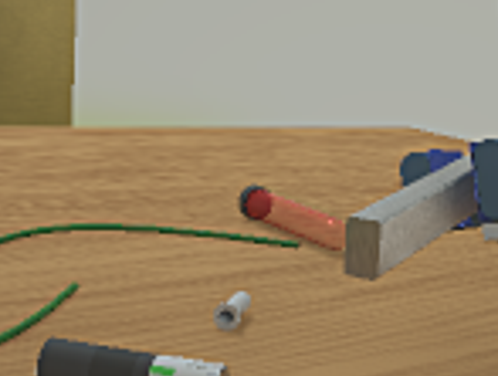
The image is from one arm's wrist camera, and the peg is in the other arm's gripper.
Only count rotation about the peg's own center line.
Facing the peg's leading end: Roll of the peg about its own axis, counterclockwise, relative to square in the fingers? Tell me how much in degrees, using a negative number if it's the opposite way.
-18
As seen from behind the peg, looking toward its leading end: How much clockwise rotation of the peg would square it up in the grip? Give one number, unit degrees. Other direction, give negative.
18
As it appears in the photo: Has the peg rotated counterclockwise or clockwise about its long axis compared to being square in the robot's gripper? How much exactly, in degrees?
Clockwise, 18°
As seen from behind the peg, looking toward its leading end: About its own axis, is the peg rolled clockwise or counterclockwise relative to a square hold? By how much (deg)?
Counterclockwise, 18°
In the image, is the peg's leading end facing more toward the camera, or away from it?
Toward
